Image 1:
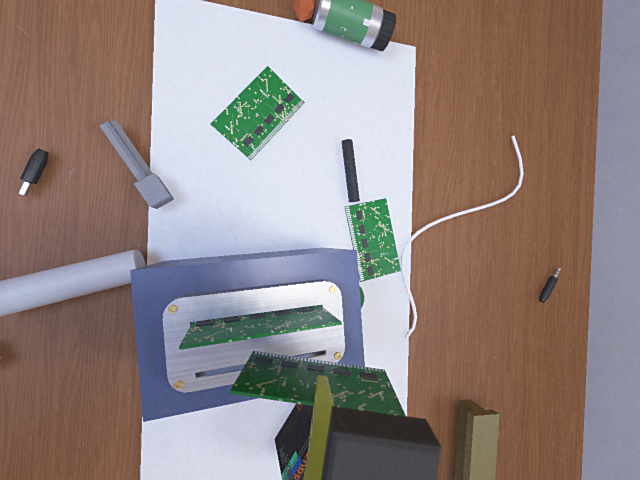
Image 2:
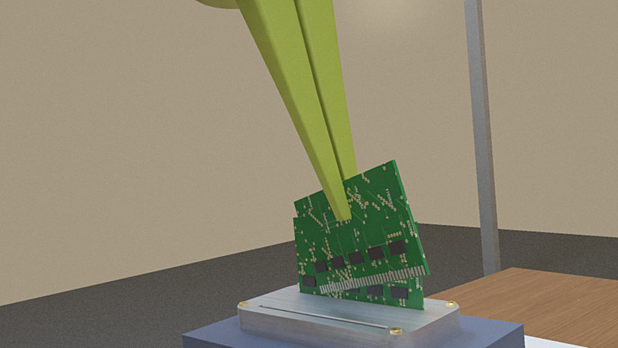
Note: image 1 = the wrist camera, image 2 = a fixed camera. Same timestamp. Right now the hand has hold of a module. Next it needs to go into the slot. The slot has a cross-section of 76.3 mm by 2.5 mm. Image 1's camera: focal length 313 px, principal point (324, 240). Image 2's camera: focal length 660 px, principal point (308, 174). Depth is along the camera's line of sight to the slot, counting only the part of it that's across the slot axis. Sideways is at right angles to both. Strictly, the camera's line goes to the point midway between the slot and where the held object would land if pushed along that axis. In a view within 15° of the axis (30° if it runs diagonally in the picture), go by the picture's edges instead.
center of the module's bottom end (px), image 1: (318, 361)
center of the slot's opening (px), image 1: (263, 363)
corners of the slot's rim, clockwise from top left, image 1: (196, 373), (324, 350), (324, 354), (196, 377)
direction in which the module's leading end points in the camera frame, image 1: [-0.01, -0.02, 1.00]
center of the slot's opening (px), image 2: (317, 315)
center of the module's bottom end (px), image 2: (369, 285)
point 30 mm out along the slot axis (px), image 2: (311, 250)
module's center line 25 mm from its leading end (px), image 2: (352, 228)
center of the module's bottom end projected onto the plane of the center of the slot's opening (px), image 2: (372, 323)
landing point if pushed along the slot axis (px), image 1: (312, 351)
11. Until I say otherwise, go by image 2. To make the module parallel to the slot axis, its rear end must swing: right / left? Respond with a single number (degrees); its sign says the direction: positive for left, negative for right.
-11
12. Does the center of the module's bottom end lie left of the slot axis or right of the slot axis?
right
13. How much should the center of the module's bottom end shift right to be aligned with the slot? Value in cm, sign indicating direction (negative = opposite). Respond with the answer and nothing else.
-2.37
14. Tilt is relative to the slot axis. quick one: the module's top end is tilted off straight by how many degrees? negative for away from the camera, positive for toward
-10°
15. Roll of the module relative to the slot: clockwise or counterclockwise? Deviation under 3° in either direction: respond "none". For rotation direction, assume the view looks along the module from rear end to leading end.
clockwise
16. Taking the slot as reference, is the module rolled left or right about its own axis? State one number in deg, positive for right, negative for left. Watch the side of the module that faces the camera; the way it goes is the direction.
-12
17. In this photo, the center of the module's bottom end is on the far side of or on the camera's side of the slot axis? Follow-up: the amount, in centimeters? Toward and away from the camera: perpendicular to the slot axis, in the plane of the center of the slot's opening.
camera's side, 1.81 cm
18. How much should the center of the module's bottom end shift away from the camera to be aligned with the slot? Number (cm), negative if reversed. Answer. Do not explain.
1.81
